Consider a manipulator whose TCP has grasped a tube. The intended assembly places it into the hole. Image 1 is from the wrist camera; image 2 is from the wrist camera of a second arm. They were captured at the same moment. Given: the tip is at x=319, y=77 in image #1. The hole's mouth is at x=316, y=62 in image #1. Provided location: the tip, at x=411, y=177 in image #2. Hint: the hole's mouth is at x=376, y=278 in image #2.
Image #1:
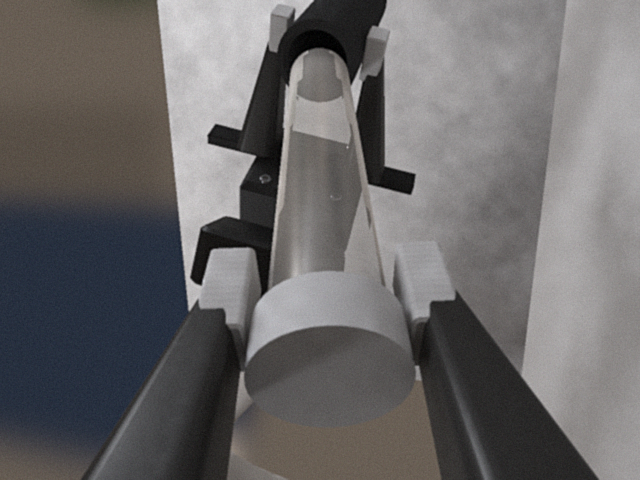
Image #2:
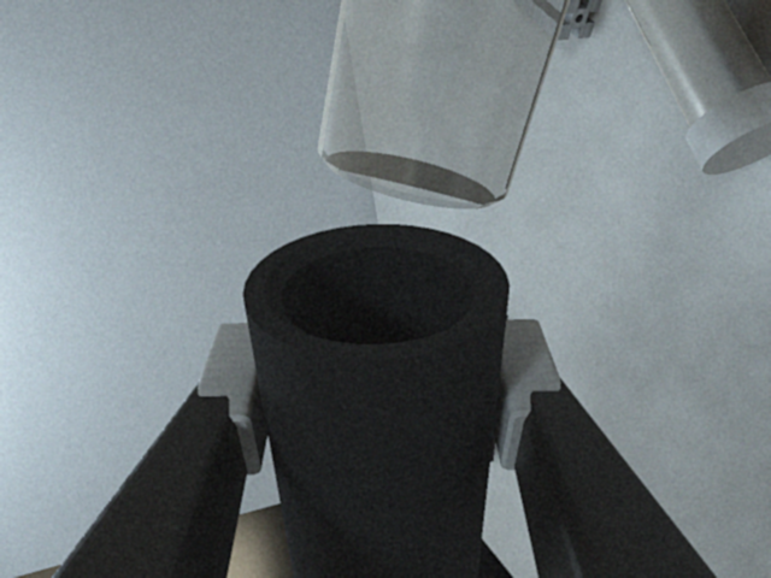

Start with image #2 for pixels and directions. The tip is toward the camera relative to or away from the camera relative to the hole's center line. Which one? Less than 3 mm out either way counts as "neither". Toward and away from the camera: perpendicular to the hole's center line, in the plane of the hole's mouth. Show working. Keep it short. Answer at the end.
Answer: Image #2: tip at x=411, y=177, hole at x=376, y=278
Image #1: tip at x=319, y=77, hole at x=316, y=62
Let g be the gap along the axis, d the offset away from image #2's camera, and s the offset to the right in image #2
s ≈ 4.0 mm
In image #2 it looks 10.6 mm out along the axis: 0.87 g + 0.5 d - 0.02 s = 10.6
In image #1 it looks 3.4 mm out along the axis: 0.42 g - 0.84 d - 0.35 s = 3.4
Solving: g = 12.1 mm, d = 0.3 mm
Answer: neither
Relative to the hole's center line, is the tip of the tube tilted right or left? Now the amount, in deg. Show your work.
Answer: Tip at x=411, y=177
10 mm back along its center line: x=435, y=79
If it were straight, that would be at x=411, y=77
The difference has a component of 23.8 px right
At about 10.27 px/mm, that's 23.8 / 10.27 = 2.3 mm
Its back end leans asin(2.3 / 10) = 13° that way, so its tip points left
Answer: 13° left
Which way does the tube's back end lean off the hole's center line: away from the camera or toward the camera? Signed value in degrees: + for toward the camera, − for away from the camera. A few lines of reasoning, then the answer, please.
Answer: If it were straight, the tube would be seen about 70° from end-on
It's seen about 76° from end-on
Its back end leans 76 - 70 = 6° away from the camera, so its tip points toward the camera
Answer: -6
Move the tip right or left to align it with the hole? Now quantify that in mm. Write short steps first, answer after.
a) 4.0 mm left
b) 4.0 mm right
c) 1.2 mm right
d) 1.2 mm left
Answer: Tip at x=411, y=177, hole at x=376, y=278
Gap along the axis ≈ 12.1 mm
Pushed straight in, it lands at x=411, y=276
Its miss has a component of 34.4 px right
Scale that way ≈ 8.55 px/mm
Offset = 34.4 / 8.55 = 4.0 mm
Answer: a
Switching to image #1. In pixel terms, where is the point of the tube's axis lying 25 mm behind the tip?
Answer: x=320, y=106
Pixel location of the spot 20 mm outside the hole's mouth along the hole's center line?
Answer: x=302, y=84
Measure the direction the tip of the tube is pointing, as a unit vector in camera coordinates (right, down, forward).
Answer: [-0.02, -0.63, 0.78]
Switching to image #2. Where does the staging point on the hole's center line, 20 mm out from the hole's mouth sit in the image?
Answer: x=370, y=101
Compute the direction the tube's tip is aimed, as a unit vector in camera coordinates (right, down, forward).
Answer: [-0.22, 0.88, 0.43]
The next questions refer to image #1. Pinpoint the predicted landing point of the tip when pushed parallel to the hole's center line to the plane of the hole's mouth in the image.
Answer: x=327, y=65
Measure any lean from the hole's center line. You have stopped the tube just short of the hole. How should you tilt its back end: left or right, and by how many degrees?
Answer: Left, 14°
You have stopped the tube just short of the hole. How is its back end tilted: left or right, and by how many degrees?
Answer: Right, 14°
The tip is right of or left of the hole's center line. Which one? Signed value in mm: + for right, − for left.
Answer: 4.0
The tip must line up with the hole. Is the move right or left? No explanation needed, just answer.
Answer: left
